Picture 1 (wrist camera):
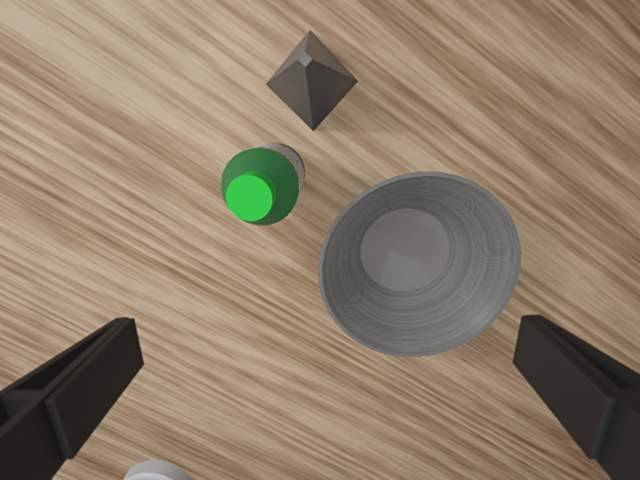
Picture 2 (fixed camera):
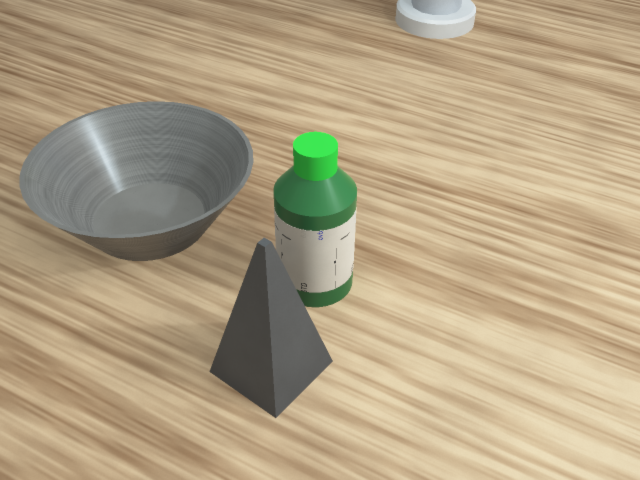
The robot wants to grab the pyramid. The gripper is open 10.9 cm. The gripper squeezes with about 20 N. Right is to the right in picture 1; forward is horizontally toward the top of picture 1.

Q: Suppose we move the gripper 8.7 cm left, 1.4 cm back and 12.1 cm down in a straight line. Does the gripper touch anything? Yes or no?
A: No
